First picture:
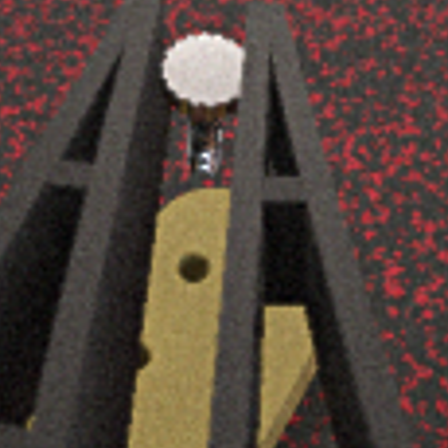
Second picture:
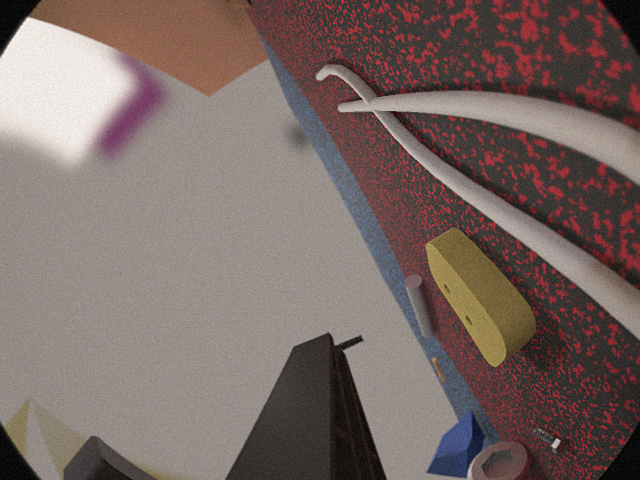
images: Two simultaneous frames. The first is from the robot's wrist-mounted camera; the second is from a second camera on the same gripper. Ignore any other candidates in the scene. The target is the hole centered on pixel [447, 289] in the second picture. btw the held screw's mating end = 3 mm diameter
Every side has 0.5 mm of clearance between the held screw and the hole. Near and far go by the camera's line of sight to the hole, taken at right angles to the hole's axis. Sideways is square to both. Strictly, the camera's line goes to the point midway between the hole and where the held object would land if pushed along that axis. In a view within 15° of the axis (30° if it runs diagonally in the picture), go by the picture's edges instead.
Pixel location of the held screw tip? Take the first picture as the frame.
(203, 163)
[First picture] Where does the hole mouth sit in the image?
(192, 267)
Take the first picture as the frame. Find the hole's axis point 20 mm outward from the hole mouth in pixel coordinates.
(179, 185)
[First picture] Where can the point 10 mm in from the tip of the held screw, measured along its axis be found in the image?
(205, 109)
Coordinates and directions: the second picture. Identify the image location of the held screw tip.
(362, 337)
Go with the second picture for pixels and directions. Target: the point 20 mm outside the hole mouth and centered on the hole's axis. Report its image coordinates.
(398, 317)
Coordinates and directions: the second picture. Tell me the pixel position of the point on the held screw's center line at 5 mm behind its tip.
(348, 343)
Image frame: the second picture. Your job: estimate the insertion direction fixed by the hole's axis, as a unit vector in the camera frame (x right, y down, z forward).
[0.87, -0.47, -0.13]
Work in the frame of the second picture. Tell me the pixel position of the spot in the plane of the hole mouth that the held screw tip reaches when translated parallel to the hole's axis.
(452, 289)
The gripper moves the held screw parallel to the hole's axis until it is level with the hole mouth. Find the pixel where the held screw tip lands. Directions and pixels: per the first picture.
(221, 309)
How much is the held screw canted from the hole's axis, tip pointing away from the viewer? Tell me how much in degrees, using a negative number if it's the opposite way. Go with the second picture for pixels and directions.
7
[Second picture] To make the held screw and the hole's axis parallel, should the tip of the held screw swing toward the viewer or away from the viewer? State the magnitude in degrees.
7 deg toward
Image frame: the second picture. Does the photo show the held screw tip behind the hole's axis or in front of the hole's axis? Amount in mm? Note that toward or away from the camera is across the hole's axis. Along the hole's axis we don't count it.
7 mm in front
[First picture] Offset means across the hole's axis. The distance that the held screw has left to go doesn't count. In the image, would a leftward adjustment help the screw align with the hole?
Yes
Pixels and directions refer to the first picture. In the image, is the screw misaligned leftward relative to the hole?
No
